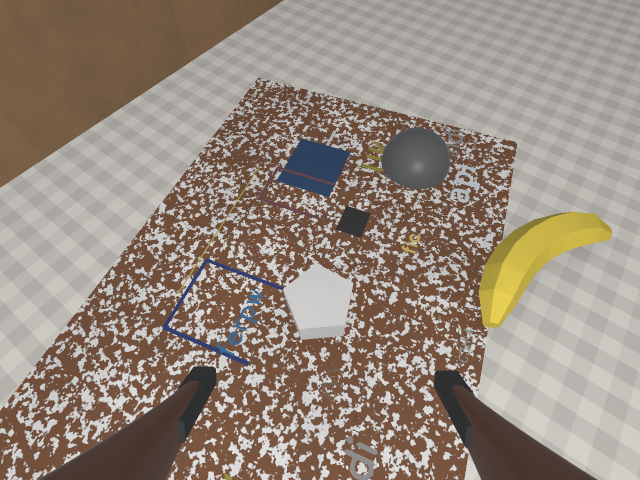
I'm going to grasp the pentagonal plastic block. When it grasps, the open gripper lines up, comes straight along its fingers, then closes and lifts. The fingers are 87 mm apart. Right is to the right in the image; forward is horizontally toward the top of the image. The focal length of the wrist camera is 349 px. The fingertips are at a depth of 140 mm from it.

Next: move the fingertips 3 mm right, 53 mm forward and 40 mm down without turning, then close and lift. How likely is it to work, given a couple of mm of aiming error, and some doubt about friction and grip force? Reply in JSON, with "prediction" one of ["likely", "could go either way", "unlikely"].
{"prediction": "could go either way"}

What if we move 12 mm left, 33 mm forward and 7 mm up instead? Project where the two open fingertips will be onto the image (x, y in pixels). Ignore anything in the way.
(195, 293) and (396, 295)

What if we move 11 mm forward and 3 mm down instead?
(222, 349) and (427, 352)

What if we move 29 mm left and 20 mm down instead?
(164, 383) and (356, 386)

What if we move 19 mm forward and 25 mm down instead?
(235, 343) and (413, 346)

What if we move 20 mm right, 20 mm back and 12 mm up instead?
(255, 429) and (510, 434)

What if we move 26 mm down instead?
(231, 384) and (418, 387)

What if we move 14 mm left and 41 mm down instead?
(209, 389) and (382, 392)
